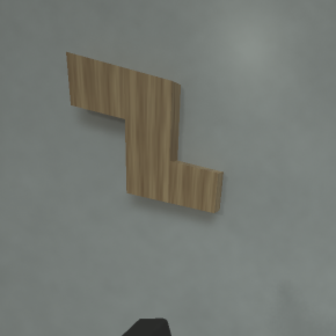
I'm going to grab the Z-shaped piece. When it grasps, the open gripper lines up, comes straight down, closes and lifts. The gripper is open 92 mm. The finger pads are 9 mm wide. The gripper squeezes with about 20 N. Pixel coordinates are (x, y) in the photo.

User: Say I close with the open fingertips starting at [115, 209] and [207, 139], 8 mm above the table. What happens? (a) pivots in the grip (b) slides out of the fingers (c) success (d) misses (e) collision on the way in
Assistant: c
